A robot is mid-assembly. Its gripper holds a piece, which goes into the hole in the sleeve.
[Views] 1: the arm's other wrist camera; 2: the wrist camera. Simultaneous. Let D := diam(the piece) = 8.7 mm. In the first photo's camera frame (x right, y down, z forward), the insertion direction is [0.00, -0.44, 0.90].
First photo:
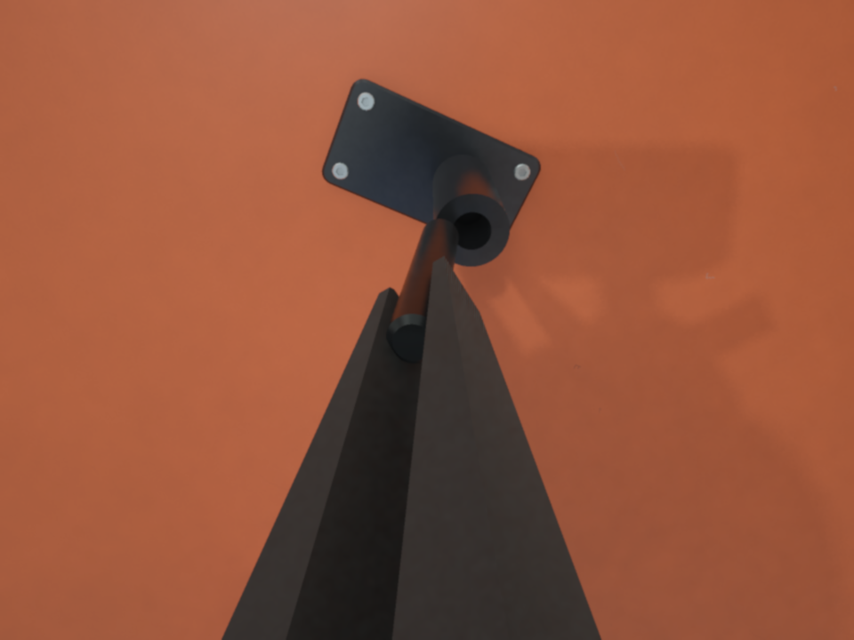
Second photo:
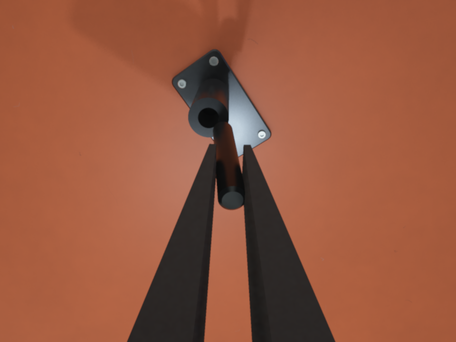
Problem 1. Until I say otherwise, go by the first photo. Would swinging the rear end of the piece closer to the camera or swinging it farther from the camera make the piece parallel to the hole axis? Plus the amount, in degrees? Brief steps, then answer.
Leading end at (440, 235)
50 mm back along its center line: (416, 329)
If it were straight, that would be at (445, 334)
The difference has a component of 7.9 px closer to the camera
At about 5.56 px/mm, that's 7.9 / 5.56 = 1.4 mm
Its rear end leans asin(1.4 / 50) = 2° that way, so its leading end points farther from the camera
Answer: 2 degrees farther
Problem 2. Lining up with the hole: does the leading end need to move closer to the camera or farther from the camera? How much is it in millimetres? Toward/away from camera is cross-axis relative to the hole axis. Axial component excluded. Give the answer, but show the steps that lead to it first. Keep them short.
The first photo: leading end at (440, 235), hole at (471, 231)
The second photo: leading end at (222, 129), hole at (208, 118)
Let g be the gap along the axis, d the offset away from the first photo's camera, and s the offset to the right in the first photo
s ≈ -7.5 mm
In the first photo it looks -0.6 mm out along the axis: 0.32 g + 0.95 d + 0.08 s = -0.6
In the second photo it looks 3.7 mm out along the axis: 0.29 g - 0.94 d - 0.2 s = 3.7
Solving: g = 3.6 mm, d = -1.2 mm
Answer: 1.2 mm farther
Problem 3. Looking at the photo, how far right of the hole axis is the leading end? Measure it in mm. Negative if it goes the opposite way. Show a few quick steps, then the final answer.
Leading end at (440, 235), hole at (471, 231)
Gap along the axis ≈ 3.7 mm
Pushed straight in, it lands at (440, 230)
Its miss has a component of 31.4 px left
Scale that way ≈ 4.18 px/mm
Offset = 31.4 / 4.18 = 7.5 mm
Answer: -7.5
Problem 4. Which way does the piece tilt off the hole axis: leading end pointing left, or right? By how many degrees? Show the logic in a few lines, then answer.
Leading end at (440, 235)
50 mm back along its center line: (416, 329)
If it were straight, that would be at (445, 334)
The difference has a component of 28.8 px left
At about 6.24 px/mm, that's 28.8 / 6.24 = 4.6 mm
Its rear end leans asin(4.6 / 50) = 5° that way, so its leading end points right
Answer: 5 degrees right
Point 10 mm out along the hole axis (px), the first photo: (474, 245)
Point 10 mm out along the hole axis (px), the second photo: (207, 125)
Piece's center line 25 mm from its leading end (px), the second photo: (226, 155)
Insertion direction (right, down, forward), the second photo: [0.00, -0.44, 0.90]
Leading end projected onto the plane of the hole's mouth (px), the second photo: (222, 127)
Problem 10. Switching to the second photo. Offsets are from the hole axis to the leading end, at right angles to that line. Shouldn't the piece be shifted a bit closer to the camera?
Yes
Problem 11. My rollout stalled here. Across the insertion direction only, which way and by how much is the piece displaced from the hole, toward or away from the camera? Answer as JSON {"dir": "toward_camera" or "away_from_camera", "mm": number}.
{"dir": "away_from_camera", "mm": 3.3}
